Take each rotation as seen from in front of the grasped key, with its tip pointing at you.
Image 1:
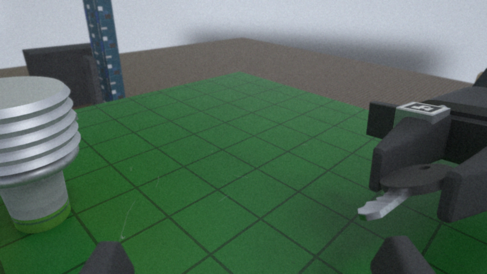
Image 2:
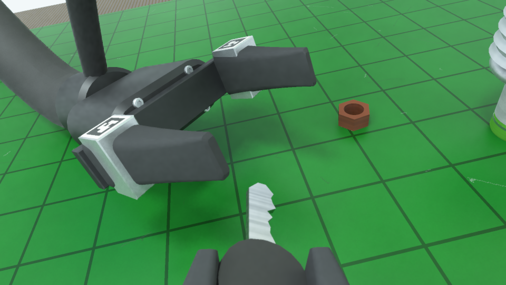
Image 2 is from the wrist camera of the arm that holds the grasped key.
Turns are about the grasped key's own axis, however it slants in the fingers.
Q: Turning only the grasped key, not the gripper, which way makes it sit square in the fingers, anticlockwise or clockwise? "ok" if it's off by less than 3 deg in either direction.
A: clockwise
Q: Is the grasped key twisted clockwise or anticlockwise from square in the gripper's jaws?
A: anticlockwise
